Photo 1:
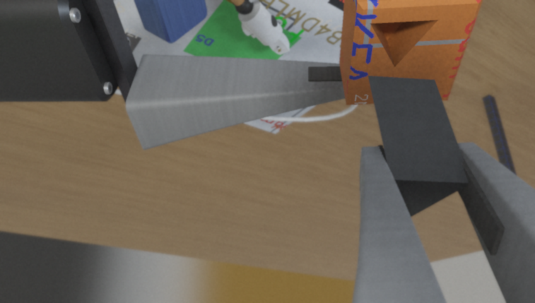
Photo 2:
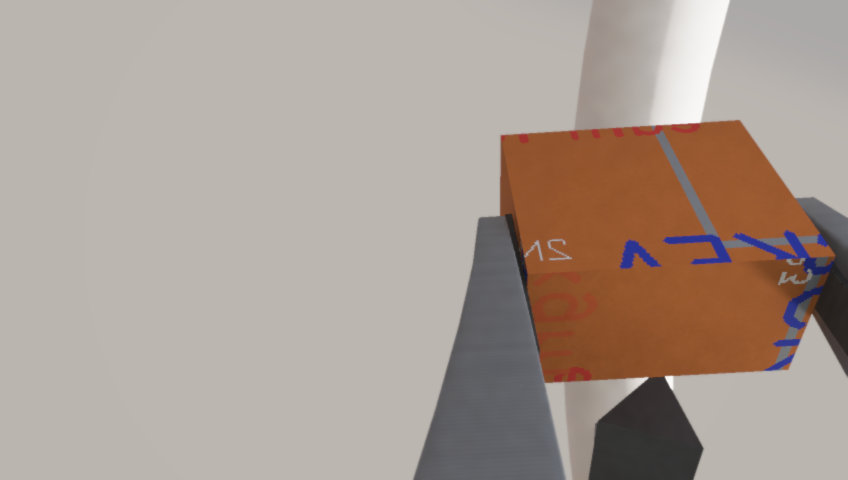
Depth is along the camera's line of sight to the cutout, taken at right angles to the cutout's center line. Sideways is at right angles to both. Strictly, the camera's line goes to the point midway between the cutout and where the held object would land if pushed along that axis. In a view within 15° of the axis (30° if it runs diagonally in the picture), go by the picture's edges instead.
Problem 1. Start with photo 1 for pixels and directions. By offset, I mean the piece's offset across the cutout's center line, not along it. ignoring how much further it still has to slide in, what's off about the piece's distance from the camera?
it's too far
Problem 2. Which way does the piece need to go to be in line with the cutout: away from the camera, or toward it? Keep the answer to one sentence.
It needs to go toward the camera.
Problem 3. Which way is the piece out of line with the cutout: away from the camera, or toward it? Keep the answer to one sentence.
It is out of line away from the camera.
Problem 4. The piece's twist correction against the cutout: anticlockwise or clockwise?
The twist correction is anticlockwise.
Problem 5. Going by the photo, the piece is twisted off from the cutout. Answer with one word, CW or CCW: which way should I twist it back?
CCW
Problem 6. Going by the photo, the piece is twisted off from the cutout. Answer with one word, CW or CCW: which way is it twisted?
CW
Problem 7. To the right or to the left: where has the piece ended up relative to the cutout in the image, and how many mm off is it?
To the left, 6.2 mm
